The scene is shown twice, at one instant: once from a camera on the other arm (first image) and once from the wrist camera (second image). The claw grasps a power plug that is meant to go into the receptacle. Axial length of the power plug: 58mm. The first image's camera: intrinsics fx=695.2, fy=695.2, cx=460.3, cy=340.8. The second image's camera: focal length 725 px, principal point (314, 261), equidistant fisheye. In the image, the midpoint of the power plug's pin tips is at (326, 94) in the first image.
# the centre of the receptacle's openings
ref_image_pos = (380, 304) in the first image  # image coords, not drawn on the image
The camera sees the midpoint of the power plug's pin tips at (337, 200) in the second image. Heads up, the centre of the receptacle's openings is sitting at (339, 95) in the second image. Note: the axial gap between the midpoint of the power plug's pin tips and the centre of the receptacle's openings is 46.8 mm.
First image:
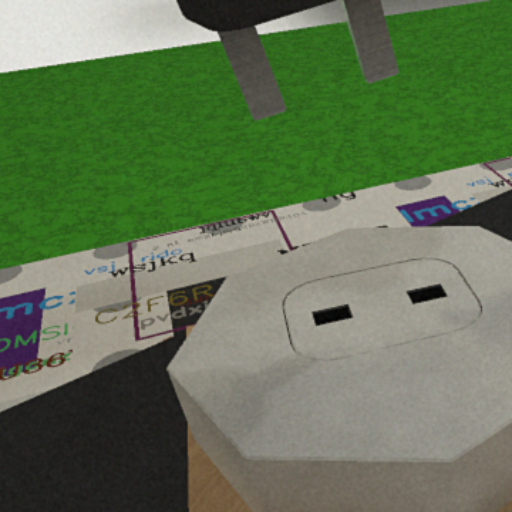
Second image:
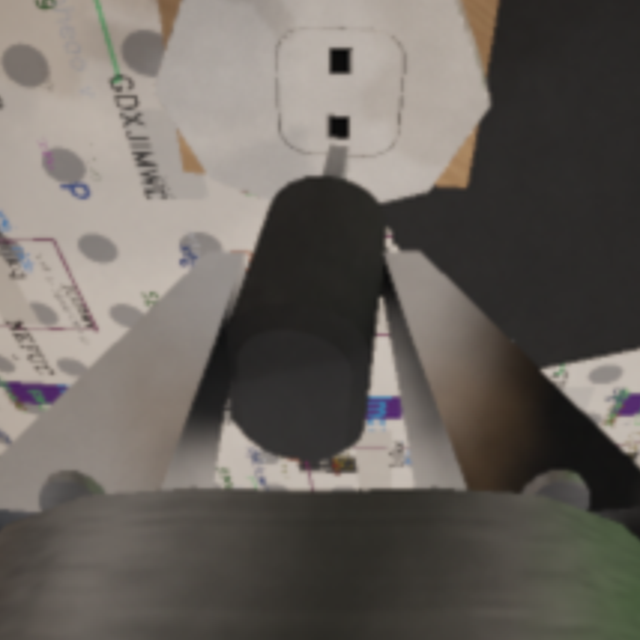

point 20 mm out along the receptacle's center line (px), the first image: (368, 224)
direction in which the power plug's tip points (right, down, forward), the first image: [0.19, 0.72, 0.67]
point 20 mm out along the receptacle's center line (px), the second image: (335, 139)
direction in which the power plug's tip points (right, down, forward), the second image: [0.14, -0.61, 0.78]
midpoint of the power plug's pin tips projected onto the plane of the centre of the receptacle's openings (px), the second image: (347, 83)
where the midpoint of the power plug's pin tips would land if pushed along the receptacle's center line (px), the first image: (361, 303)
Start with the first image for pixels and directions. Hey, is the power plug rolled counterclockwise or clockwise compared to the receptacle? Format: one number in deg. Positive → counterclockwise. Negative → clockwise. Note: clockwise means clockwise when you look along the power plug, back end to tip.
0
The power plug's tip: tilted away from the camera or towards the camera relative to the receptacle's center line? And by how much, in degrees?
5° away
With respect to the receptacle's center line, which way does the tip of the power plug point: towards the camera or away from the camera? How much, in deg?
5° away
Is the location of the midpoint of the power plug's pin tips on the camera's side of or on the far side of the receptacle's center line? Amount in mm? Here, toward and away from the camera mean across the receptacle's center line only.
1.4 mm to the far side
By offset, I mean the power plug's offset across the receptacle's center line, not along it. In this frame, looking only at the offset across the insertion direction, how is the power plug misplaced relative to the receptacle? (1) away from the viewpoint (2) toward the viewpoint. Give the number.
1
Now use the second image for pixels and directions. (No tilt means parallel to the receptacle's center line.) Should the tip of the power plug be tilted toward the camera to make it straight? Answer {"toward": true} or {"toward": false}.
{"toward": true}
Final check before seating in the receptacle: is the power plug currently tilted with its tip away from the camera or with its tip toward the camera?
It is tilted with its tip 9° away from the camera.
